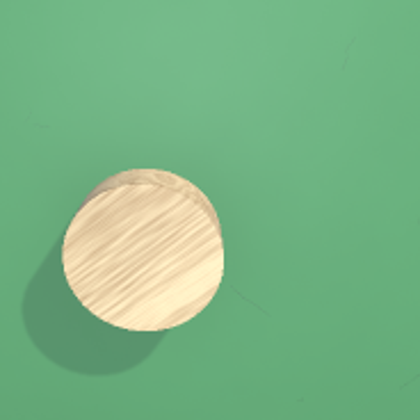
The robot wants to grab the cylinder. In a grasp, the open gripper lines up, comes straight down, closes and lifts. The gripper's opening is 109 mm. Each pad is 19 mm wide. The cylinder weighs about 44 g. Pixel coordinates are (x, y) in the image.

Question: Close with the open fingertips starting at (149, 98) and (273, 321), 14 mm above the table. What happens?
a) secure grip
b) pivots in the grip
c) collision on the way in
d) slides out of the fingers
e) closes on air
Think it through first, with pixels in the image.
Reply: Way in: clear.
The fingers overlap it by 9 mm from their tips.
They meet a corner or a slope.
That's too steep for friction to hold.
Answer: d
